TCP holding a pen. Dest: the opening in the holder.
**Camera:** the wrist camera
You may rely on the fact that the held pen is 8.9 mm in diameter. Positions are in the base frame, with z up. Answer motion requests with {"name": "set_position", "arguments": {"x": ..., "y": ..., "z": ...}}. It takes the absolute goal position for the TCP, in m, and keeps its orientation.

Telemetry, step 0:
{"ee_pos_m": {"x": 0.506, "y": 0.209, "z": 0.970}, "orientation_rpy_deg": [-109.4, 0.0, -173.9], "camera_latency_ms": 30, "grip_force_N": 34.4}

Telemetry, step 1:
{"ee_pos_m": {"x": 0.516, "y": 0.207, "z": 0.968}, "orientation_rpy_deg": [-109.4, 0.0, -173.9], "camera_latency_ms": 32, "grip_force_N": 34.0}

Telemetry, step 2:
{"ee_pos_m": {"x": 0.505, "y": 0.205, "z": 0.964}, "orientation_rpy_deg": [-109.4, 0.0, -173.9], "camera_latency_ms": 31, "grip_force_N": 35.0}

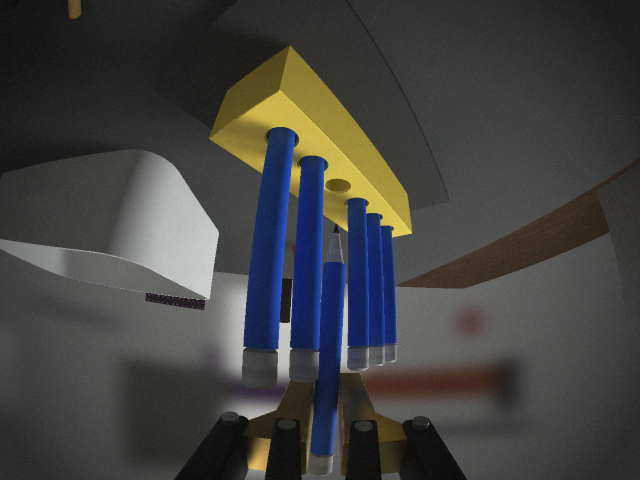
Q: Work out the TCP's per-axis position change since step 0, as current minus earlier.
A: {"x": -0.001, "y": -0.004, "z": -0.006}
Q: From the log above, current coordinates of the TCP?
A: {"x": 0.505, "y": 0.205, "z": 0.964}
